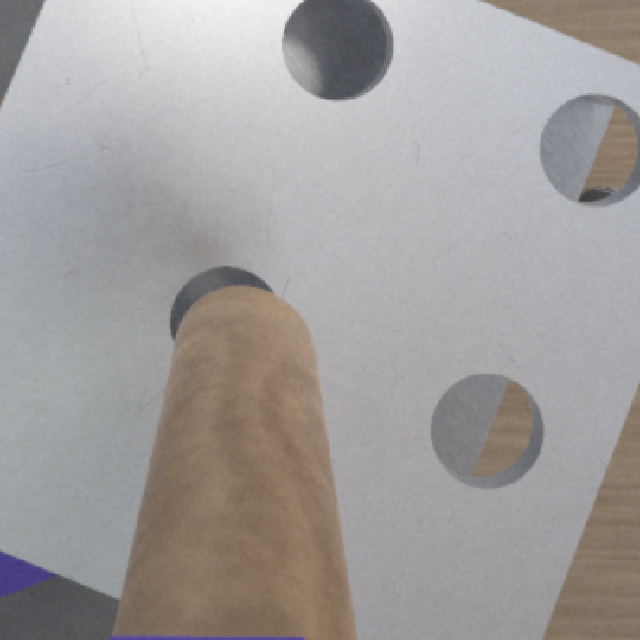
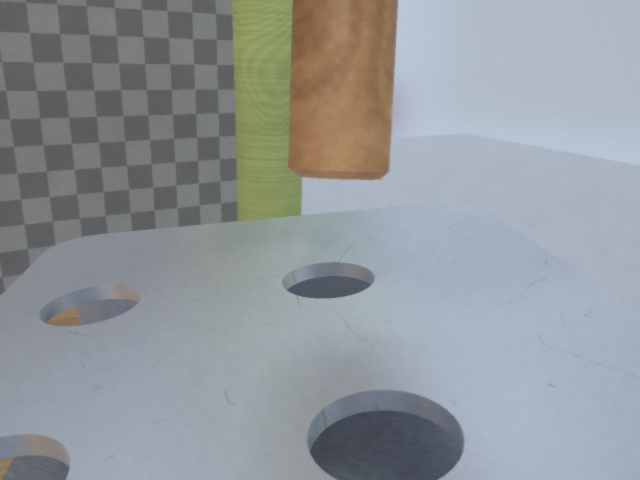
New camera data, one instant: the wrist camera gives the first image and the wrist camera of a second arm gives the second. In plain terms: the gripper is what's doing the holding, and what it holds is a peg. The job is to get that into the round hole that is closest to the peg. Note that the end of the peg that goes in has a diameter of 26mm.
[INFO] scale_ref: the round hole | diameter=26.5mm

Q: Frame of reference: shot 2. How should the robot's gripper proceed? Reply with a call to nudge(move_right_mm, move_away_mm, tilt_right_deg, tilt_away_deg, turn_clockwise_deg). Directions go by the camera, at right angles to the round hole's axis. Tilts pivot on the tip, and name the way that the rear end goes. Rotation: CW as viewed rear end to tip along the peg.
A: nudge(-4.2, 6.4, -5, -11, 0)
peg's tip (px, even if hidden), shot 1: (244, 347)
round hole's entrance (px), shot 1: (226, 323)
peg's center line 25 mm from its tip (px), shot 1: (241, 432)
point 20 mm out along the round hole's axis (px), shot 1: (239, 362)
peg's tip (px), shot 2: (338, 177)
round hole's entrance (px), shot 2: (328, 279)
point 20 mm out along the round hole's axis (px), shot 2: (324, 211)
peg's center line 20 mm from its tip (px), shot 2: (341, 97)
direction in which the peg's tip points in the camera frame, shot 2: [-0.03, 0.99, 0.15]
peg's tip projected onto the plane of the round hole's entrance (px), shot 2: (343, 287)
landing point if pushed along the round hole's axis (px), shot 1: (223, 290)
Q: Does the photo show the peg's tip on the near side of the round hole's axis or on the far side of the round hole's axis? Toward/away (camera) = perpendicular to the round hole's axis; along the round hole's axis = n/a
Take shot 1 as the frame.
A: near side
